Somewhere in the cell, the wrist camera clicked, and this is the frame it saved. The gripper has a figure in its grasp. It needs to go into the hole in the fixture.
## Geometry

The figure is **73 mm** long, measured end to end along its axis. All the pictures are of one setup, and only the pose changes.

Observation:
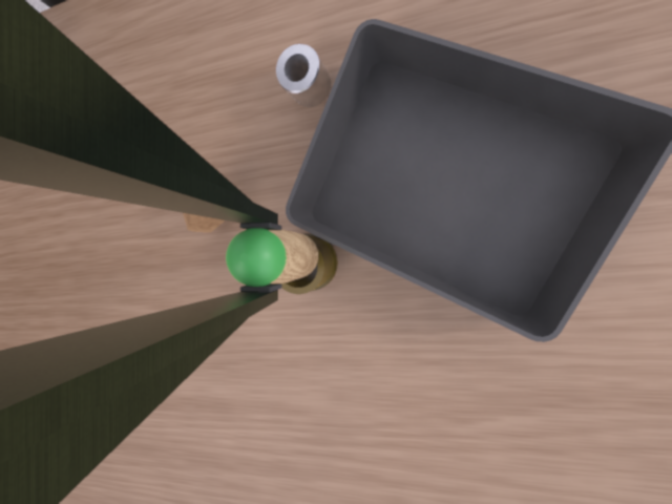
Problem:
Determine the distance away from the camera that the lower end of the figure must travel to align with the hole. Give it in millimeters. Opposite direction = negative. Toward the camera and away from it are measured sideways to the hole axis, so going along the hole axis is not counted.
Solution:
3.2
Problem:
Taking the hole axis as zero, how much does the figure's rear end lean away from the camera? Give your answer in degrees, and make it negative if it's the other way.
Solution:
-8.0
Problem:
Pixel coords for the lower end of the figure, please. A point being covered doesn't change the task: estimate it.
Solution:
[296, 255]
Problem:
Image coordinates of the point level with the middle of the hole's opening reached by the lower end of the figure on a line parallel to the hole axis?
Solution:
[298, 255]
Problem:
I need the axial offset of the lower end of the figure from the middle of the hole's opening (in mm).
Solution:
3.9 mm

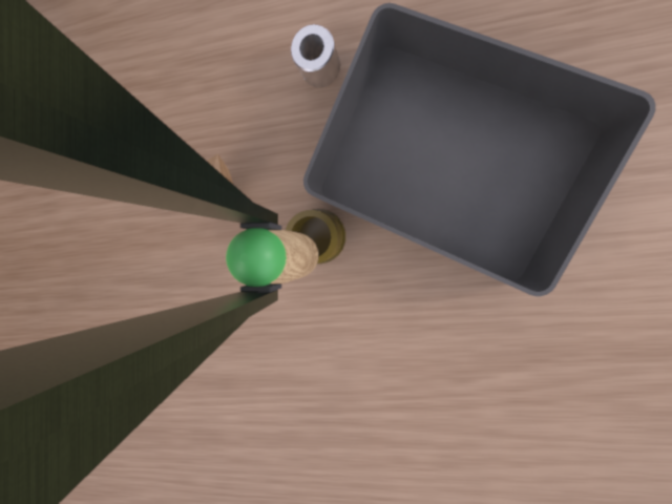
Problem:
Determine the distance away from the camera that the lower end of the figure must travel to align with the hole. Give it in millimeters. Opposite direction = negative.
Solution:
-6.7
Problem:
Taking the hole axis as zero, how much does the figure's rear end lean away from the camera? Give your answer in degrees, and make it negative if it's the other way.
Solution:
-2.8
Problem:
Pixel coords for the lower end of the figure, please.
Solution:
[296, 255]
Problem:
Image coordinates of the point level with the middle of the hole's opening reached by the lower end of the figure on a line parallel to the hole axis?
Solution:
[303, 253]
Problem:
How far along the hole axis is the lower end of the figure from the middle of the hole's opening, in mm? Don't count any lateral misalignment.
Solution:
Unclear from this far: probably 4 to 25 mm. A closer look would settle it.

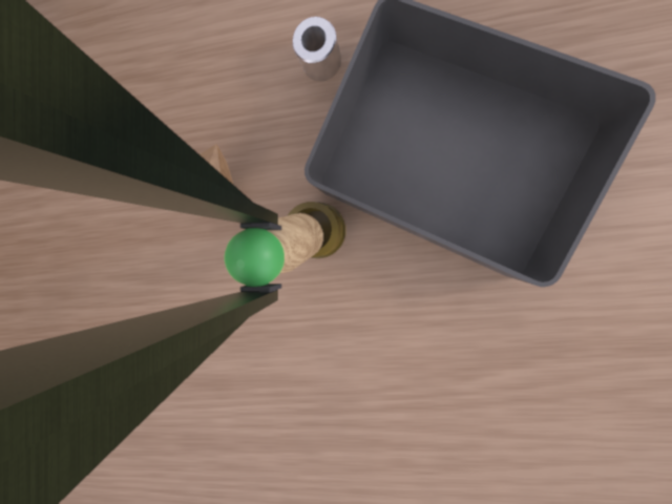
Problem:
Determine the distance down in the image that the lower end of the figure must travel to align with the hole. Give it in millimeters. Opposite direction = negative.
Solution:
-4.1
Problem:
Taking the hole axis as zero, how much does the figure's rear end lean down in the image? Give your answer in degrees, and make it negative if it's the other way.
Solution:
9.0
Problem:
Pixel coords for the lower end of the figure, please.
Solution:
[301, 235]
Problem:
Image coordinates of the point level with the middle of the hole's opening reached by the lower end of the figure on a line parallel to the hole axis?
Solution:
[306, 236]
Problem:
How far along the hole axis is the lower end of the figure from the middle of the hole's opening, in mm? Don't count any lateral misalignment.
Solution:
Unclear when looking along the axis: probably 0 to 21 mm. A look from the side would settle it.

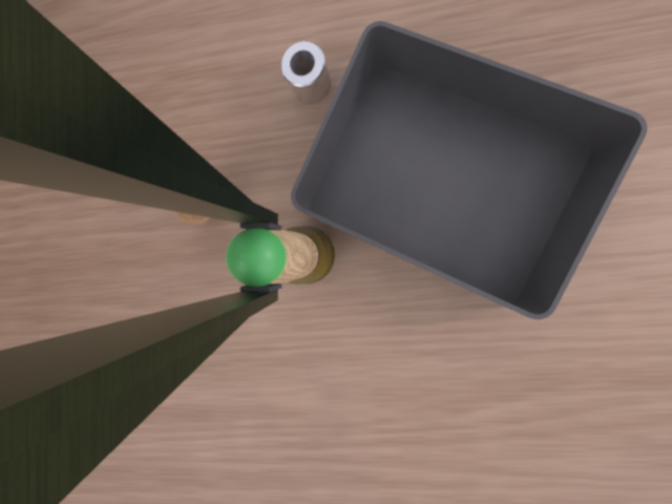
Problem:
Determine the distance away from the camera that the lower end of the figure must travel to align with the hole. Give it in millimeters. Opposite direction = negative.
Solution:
0.1
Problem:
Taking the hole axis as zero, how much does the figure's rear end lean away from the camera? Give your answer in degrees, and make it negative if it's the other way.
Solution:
0.0
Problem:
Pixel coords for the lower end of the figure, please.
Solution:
[296, 255]
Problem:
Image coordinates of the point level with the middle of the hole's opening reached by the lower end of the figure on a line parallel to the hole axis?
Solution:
[297, 255]
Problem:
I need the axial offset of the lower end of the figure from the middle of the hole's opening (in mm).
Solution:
2.5 mm

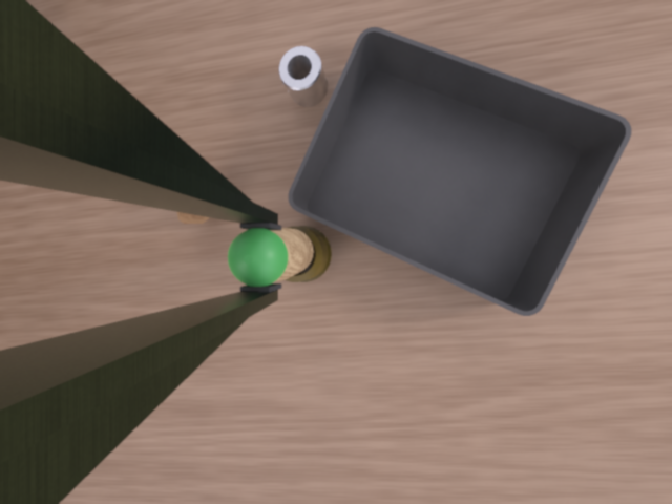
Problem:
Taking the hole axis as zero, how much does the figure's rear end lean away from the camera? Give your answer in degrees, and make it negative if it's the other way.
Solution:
-3.8
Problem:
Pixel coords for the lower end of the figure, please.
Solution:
[291, 251]
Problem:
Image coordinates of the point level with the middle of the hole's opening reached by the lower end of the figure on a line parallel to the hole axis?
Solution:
[294, 251]
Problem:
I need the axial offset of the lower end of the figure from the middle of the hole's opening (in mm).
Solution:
7.8 mm
